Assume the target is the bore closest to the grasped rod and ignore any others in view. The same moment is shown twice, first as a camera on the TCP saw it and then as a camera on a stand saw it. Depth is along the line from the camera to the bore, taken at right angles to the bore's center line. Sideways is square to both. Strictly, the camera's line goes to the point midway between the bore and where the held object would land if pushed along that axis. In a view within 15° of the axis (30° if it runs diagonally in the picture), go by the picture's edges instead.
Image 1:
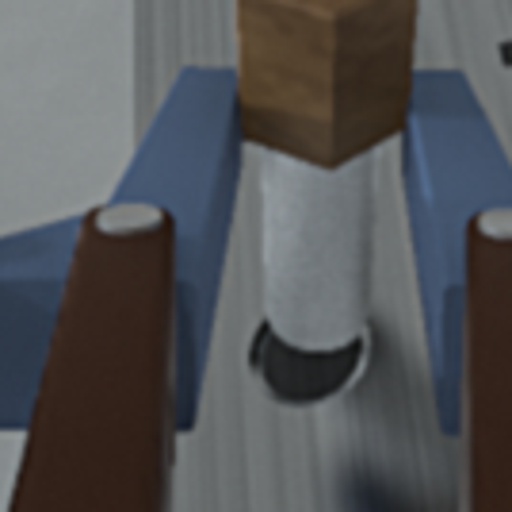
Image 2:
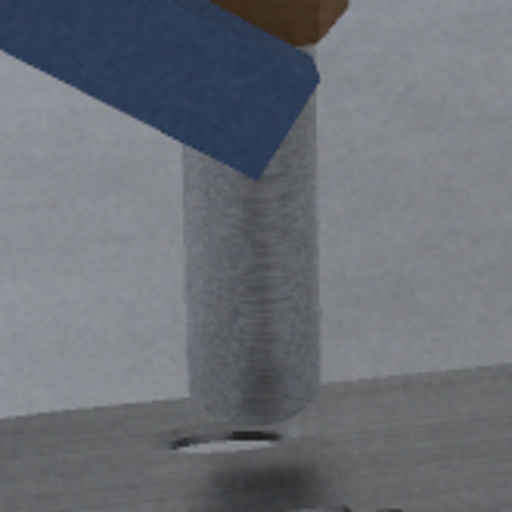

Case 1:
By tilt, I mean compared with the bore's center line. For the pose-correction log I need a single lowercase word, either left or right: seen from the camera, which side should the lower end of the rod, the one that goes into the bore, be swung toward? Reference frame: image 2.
right

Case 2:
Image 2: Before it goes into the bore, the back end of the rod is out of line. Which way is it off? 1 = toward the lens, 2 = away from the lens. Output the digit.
1

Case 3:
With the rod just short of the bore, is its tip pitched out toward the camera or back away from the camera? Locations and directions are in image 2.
Back away from the camera

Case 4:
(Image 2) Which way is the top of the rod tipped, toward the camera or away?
toward

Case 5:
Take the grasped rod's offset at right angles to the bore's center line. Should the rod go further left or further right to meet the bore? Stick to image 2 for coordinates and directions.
left

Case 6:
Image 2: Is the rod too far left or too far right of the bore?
right

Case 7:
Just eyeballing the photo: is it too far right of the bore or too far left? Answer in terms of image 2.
It's too far right.

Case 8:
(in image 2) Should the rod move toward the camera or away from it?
away

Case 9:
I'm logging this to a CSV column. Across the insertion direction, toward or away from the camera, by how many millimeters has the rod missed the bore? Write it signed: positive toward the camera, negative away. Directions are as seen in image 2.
1.6
